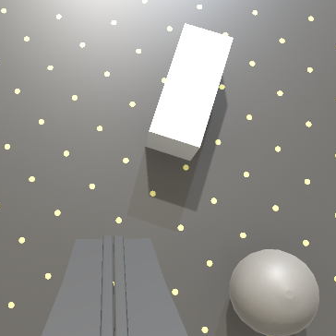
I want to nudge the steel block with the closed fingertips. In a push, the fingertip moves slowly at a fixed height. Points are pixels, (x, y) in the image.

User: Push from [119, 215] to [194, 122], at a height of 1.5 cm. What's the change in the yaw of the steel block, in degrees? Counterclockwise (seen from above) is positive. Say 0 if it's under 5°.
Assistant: 21
